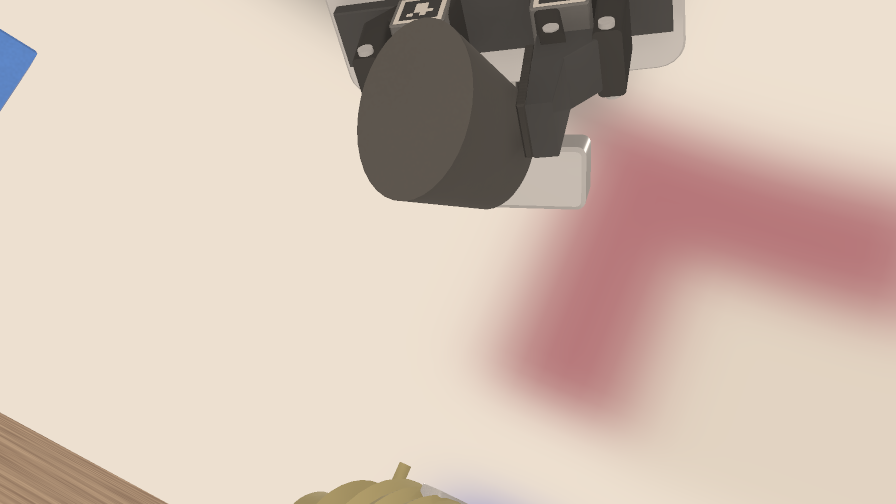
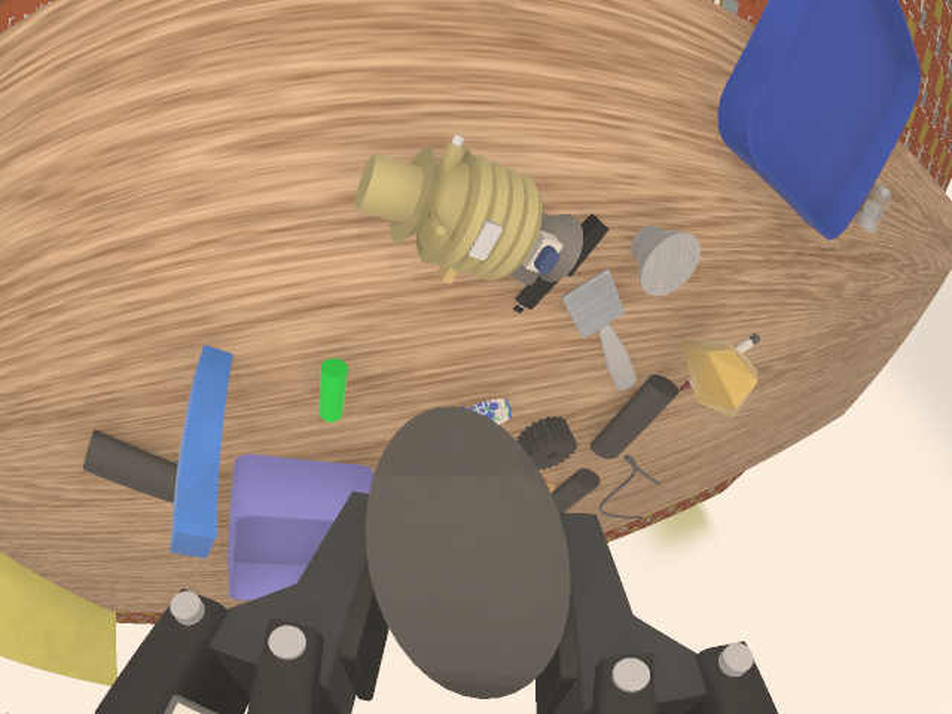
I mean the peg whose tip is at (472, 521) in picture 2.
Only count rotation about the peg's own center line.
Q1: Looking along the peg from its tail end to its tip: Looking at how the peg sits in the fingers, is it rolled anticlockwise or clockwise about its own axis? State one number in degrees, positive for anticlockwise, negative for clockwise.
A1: 16.7
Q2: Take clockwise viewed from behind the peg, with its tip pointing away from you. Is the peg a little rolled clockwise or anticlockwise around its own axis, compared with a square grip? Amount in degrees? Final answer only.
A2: 16.7° anticlockwise
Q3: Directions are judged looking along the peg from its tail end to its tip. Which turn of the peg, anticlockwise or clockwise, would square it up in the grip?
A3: clockwise
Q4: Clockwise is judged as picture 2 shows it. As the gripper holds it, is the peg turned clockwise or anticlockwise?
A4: anticlockwise
